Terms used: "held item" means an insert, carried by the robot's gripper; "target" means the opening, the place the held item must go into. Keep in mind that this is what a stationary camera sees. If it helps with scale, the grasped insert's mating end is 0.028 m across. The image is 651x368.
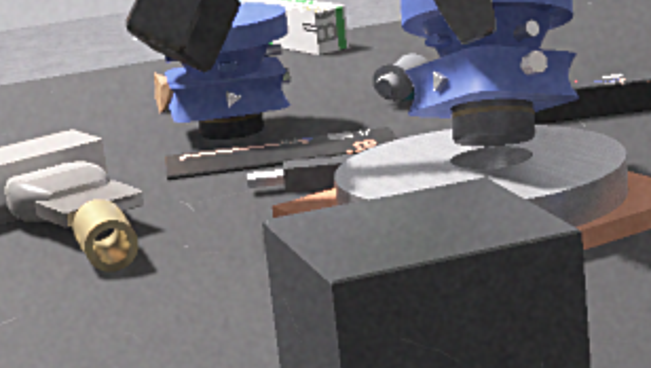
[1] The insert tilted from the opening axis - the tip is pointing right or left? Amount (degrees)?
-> Left, 1 deg

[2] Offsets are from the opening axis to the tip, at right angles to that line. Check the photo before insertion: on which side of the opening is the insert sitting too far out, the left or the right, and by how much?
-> The right, 1 mm

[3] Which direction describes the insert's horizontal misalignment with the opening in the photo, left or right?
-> Right

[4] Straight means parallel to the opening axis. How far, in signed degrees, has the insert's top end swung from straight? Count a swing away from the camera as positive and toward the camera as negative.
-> +23°

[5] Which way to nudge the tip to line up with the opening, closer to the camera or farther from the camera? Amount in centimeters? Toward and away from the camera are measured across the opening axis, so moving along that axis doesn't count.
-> Can't tell exactly from this view: probably between 0.2 cm farther and 1.4 cm farther. A closer look or another angle would help.
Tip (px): [494, 140]
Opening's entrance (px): [491, 157]
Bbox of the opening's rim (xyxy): [450, 146, 532, 169]
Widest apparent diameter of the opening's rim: 83 px
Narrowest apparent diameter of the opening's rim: 22 px
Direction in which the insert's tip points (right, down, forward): [0.05, 0.99, -0.10]
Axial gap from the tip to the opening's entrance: 0.8 cm
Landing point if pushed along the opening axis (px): [495, 163]
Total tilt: 23 deg
